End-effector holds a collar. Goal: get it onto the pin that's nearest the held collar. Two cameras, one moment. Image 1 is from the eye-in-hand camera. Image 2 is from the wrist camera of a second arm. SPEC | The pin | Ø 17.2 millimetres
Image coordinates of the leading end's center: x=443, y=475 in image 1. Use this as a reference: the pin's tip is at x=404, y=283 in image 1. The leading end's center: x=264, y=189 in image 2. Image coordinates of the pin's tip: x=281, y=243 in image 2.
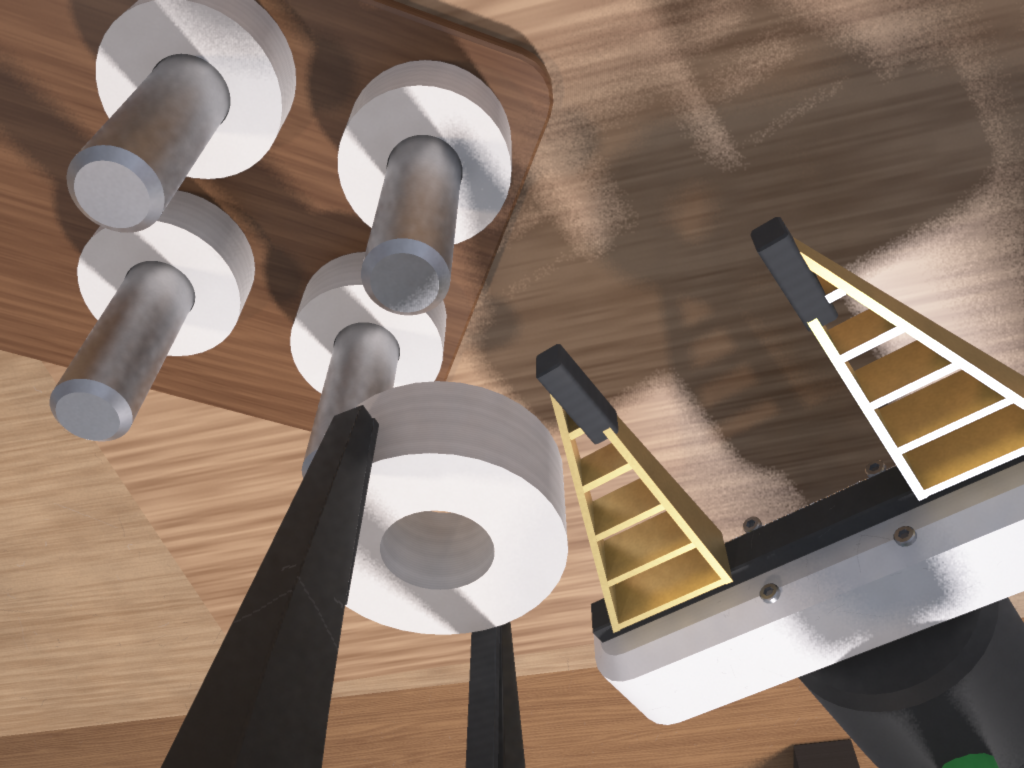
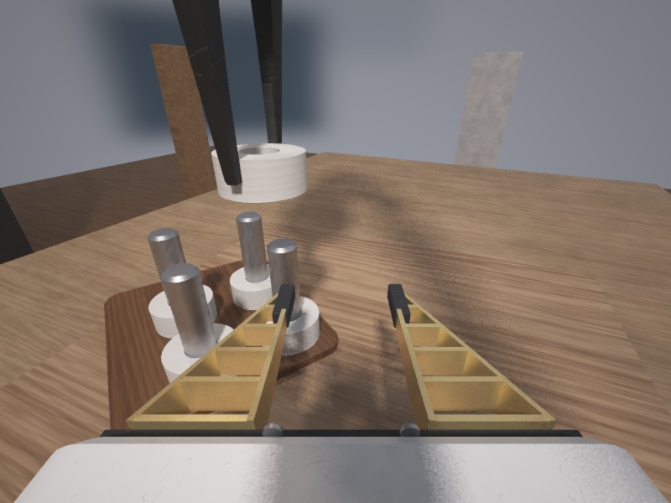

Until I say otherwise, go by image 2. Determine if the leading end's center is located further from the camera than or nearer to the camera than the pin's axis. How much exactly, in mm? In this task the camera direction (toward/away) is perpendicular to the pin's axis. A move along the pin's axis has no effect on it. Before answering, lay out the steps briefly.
Image 2: leading end at x=264, y=189, pin at x=281, y=243
Image 1: leading end at x=443, y=475, pin at x=404, y=283
Let g be the gap along the axis, d the offset away from image 2's camera, and s the offset to the right in image 2
s ≈ -6.0 mm
In image 2 it looks 25.7 mm out along the axis: 0.9 g + 0.43 d + 0.01 s = 25.7
In image 1 it looks 12.2 mm across the axis (right is positive): -0.88 d + 0.48 s = 12.2
Solving: g = 36.8 mm, d = -17.1 mm
Answer: Nearer, 17.1 mm
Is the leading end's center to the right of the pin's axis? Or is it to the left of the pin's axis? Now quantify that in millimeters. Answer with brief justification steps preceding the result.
Leading end at x=264, y=189, pin at x=281, y=243
Gap along the axis ≈ 36.7 mm
Pushed straight on, it lands at x=271, y=258
Its miss has a component of 11.1 px to the left
Scale that way ≈ 1.85 px/mm
Offset = 11.1 / 1.85 = 6.0 mm
Answer: Left, 6.0 mm
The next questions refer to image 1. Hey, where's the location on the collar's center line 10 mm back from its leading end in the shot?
x=440, y=517
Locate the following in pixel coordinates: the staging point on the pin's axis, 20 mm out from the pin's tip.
x=394, y=342
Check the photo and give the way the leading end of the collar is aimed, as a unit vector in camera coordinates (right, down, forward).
[0.00, -0.60, 0.80]
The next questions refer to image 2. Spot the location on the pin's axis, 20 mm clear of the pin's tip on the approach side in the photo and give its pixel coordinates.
x=278, y=210
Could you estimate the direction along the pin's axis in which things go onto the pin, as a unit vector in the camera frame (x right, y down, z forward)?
[-0.01, 0.87, 0.49]
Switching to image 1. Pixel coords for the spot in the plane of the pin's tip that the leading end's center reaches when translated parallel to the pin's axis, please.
x=454, y=351
